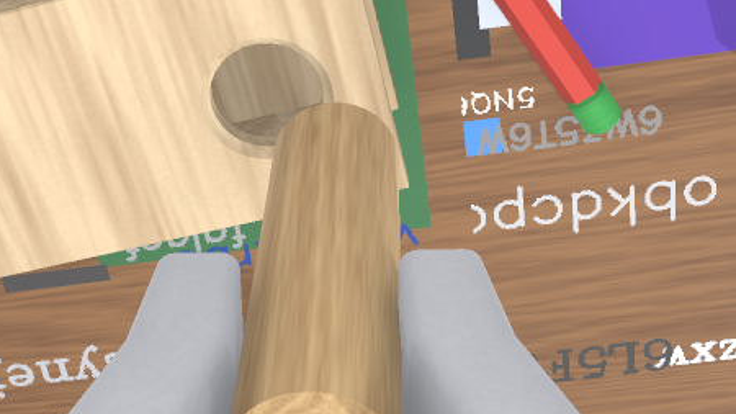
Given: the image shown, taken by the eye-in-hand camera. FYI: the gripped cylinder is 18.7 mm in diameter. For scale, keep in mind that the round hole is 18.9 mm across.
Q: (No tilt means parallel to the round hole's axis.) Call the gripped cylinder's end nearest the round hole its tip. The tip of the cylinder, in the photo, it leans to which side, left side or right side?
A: right
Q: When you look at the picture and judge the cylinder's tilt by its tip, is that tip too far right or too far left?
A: The tip is too far right.
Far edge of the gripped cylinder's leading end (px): (334, 212)
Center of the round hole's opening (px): (266, 100)
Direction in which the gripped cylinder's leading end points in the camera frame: [0.06, -0.51, 0.86]
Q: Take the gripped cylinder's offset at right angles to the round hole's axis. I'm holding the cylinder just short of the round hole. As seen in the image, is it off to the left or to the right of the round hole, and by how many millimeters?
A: To the right, 11.1 mm
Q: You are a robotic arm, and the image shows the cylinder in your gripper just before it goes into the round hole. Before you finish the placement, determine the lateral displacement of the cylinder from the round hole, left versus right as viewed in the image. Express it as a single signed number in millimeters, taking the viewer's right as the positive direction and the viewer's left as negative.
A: +11.1 mm
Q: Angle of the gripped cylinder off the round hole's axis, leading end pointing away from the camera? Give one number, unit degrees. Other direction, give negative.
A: 0
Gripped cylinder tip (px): (336, 158)
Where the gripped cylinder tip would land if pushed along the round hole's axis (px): (333, 92)
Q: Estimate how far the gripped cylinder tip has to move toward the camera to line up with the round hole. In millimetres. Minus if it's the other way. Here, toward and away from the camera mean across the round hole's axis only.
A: -1.5
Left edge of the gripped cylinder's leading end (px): (273, 156)
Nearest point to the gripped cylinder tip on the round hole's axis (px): (261, 166)
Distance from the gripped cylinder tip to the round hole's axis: 11.2 mm
